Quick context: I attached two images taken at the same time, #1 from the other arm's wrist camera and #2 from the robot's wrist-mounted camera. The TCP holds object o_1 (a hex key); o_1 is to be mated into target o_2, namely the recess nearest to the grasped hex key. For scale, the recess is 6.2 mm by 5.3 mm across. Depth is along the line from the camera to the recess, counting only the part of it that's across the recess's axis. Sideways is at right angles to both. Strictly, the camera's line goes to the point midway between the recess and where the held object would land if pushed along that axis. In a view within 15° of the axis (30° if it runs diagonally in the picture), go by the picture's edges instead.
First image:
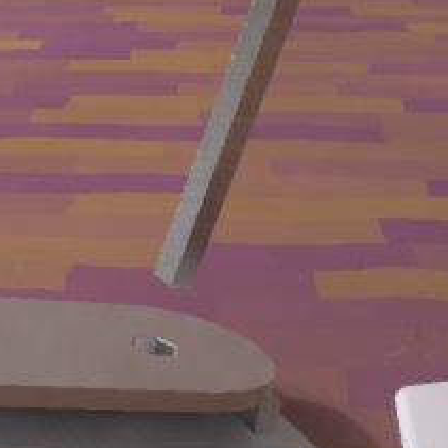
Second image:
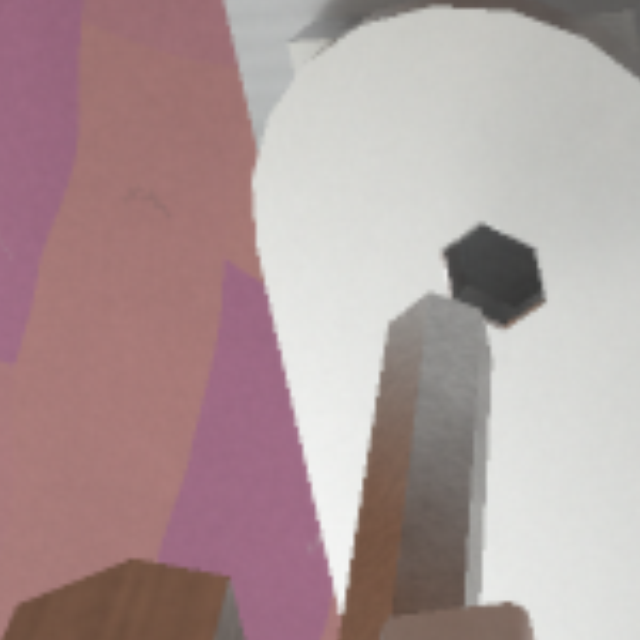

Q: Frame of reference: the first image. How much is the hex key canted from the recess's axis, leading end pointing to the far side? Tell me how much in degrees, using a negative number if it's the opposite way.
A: 14

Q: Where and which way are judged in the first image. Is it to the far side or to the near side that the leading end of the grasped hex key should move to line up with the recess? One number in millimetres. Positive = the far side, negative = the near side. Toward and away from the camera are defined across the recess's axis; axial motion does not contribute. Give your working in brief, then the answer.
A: The first image: leading end at [173, 276], recess at [154, 345]
The second image: leading end at [440, 338], recess at [492, 276]
Let g be the gap along the axis, d the offset away from the first image's camera, and s the offset to the right in the first image
s ≈ 0.6 mm
In the first image it looks 8.7 mm out along the axis: 0.94 g + 0.34 d = 8.7
In the second image it looks -0.4 mm across the axis (right is positive): -0.97 d - 0.24 s = -0.4
Solving: g = 9.2 mm, d = 0.3 mm
So: -0.3

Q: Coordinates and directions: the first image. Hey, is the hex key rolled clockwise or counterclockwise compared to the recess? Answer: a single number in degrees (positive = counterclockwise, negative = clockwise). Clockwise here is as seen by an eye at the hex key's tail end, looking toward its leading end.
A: 0

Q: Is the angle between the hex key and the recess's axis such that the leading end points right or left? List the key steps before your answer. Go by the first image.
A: Leading end at [173, 276]
30 mm back along its center line: [252, 66]
If it were straight, that would be at [223, 42]
The difference has a component of 32.4 px right
At about 8.46 px/mm, that's 32.4 / 8.46 = 3.8 mm
Its tail end leans asin(3.8 / 30) = 7° that way, so its leading end points left
So: left
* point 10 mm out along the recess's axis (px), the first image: [170, 269]
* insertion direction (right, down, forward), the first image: [-0.19, 0.97, 0.15]
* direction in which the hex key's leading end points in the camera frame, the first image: [-0.28, 0.88, 0.39]
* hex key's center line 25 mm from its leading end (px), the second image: [414, 589]
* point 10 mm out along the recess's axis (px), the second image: [436, 356]
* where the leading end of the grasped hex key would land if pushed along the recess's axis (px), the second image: [491, 266]
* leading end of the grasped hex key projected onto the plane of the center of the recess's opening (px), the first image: [159, 346]
